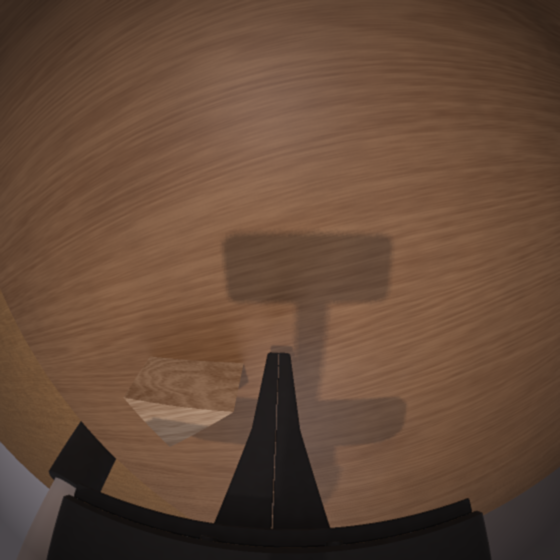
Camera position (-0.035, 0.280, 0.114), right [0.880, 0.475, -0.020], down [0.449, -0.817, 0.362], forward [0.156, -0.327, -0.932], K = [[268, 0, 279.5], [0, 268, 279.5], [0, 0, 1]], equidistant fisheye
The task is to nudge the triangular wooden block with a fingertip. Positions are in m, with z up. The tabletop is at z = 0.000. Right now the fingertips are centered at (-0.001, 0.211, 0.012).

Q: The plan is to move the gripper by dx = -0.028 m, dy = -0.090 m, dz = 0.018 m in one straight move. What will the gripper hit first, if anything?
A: The triangular wooden block
